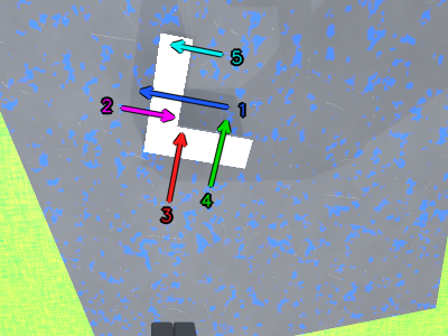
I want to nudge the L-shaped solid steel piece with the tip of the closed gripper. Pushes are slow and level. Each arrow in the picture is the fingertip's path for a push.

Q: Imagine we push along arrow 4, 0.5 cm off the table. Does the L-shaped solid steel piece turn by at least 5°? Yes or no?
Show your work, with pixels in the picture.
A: The push goes from [210, 185] to [226, 122].
In the picture, it goes mostly up.
The center of mass is at [185, 120].
The push's line passes right of the center of mass.
Pushing up, right of the center of mass, turns it counterclockwise.
Answer: Yes
